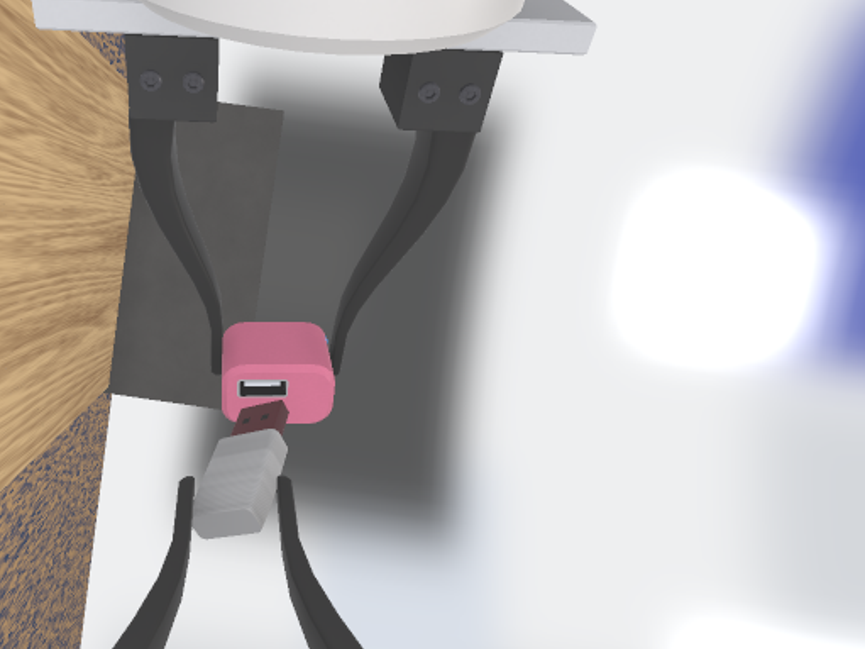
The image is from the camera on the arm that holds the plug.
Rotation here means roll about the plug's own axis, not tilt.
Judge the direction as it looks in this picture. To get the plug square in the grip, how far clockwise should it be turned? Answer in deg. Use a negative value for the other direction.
28.3

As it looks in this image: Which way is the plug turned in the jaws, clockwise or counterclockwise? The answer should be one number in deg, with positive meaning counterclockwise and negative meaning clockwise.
28.3

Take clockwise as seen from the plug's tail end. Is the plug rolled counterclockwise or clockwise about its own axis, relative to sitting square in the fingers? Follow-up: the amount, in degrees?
28.3 degrees counterclockwise

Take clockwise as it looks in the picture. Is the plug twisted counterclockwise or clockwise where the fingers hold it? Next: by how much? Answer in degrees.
28.3 degrees counterclockwise
